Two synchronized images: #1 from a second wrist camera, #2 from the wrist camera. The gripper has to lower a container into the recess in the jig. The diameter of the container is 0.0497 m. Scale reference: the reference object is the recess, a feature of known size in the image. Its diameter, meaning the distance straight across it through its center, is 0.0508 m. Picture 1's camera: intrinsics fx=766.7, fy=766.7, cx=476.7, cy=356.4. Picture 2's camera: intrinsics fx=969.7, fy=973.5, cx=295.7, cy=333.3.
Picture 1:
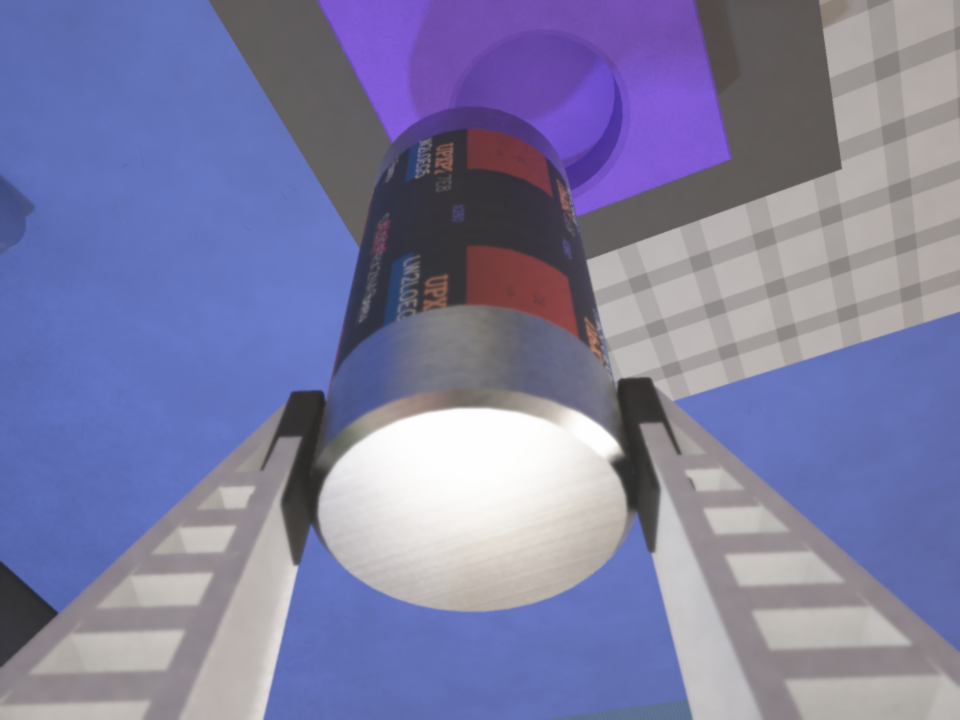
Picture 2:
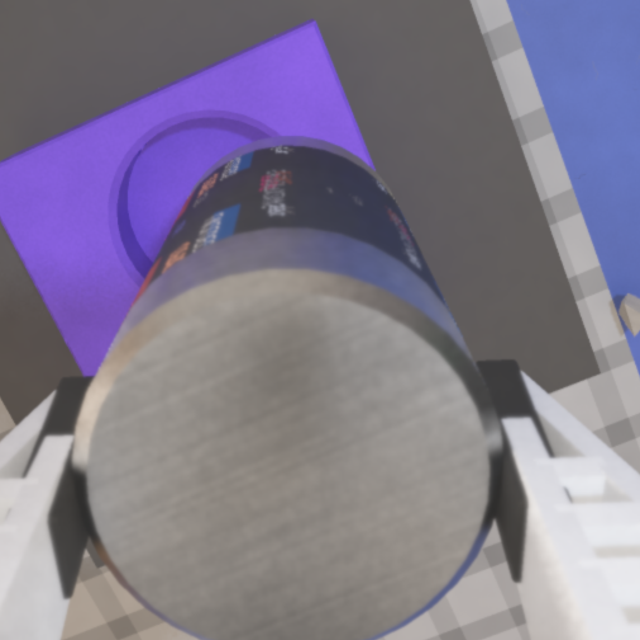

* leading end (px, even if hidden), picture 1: [471, 198]
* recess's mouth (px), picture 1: [538, 125]
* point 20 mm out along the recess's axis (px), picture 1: [543, 153]
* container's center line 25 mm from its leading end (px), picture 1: [471, 248]
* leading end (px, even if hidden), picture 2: [290, 250]
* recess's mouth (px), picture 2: [214, 218]
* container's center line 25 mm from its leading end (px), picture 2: [290, 284]
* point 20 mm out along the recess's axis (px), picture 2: [207, 236]
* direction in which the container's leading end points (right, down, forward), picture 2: [0.00, -0.33, 0.94]
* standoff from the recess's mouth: 42.8 mm
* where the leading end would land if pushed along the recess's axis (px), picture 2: [291, 210]
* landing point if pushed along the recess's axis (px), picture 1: [471, 131]
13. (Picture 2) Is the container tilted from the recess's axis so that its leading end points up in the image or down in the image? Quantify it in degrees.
1 degree up
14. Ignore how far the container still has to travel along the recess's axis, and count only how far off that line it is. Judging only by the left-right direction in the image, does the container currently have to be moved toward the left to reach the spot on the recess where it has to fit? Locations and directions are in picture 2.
Yes
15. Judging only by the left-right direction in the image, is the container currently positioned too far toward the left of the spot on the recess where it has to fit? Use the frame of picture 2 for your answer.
No
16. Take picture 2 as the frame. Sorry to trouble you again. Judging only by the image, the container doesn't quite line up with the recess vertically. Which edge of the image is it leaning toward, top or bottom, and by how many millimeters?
Top, 2.0 mm
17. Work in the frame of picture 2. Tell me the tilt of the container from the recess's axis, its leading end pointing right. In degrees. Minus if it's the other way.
0
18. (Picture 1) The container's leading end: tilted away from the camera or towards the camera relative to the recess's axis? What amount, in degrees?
1 degree away
